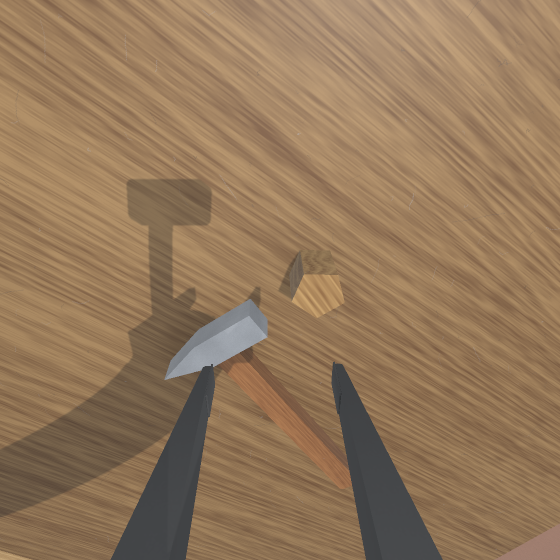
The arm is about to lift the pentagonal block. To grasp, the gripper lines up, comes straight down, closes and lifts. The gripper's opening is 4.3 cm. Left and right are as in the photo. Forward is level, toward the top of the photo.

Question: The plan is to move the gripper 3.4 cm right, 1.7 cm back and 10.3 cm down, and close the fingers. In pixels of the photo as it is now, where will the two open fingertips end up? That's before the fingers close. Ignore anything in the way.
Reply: (291, 278) and (360, 277)

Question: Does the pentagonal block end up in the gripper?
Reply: No.
